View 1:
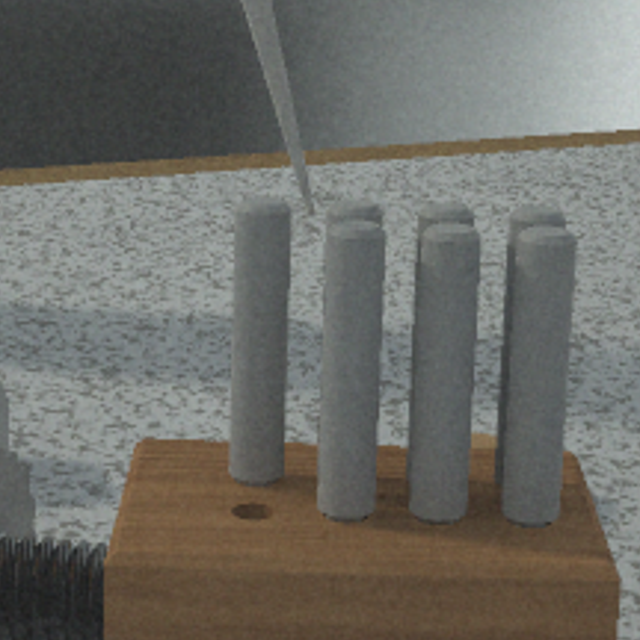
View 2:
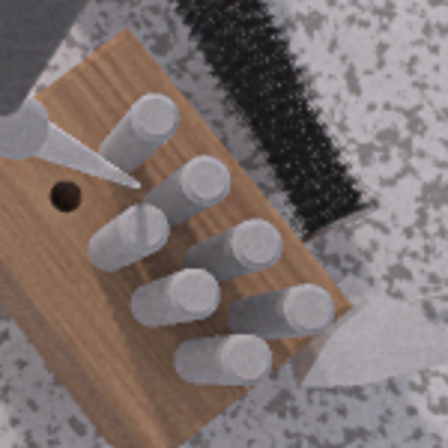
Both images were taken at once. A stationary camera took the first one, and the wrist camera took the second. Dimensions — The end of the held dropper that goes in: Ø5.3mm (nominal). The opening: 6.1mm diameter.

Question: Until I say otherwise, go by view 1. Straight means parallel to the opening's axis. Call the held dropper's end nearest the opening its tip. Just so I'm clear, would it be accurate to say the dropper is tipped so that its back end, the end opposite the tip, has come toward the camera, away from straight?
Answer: Yes
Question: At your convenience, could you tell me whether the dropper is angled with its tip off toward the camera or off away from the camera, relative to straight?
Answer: Away
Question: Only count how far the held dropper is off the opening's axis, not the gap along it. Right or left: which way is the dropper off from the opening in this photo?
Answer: It's off to the right.
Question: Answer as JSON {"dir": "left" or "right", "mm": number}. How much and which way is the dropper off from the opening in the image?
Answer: {"dir": "right", "mm": 7}
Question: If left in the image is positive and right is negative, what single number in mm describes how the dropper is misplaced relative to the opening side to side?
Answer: -7 mm
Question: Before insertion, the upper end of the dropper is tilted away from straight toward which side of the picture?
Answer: Left
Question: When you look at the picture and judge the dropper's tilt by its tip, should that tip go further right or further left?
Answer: The tip should go further left.
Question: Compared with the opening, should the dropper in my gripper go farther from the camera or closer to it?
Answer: It should go closer to the camera.
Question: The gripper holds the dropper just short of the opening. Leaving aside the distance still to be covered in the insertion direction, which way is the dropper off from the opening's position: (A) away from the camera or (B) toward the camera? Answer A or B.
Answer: A
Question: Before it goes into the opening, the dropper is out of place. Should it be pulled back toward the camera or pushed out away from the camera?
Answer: Pulled back
